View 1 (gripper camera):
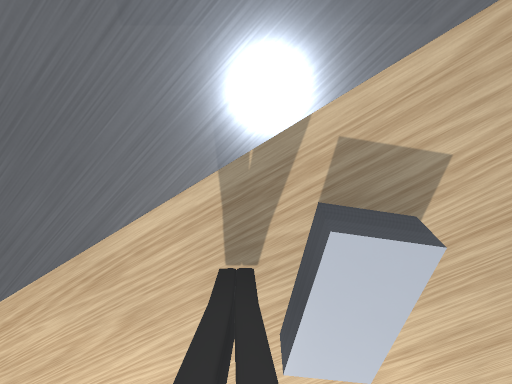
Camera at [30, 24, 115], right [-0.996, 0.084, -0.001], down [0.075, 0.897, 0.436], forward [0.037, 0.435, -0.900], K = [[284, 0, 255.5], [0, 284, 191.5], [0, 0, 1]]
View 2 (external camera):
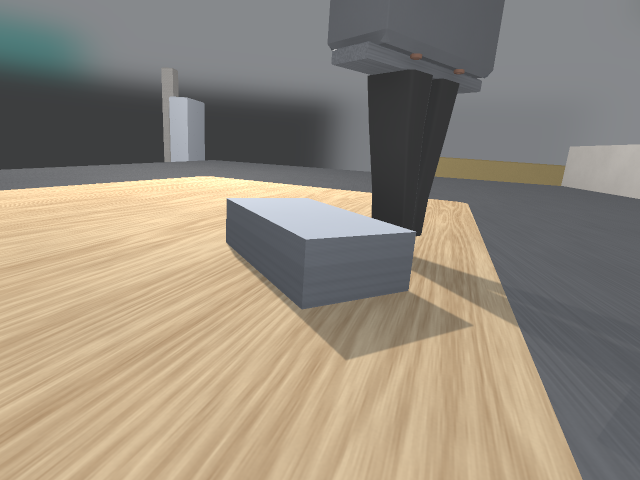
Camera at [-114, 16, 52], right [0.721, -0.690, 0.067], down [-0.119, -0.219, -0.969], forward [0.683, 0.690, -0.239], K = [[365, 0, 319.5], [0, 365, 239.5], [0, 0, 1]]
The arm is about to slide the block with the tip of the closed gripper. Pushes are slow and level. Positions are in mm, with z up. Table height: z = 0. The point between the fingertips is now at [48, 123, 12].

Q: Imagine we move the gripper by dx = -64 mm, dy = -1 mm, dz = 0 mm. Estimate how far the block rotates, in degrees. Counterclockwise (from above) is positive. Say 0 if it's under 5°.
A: -21

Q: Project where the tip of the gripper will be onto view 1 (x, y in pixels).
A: [371, 276]

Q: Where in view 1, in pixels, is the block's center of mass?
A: [346, 299]

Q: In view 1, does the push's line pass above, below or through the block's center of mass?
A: Above it

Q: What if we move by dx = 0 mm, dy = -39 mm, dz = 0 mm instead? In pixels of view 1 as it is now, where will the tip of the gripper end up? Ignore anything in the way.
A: [226, 215]
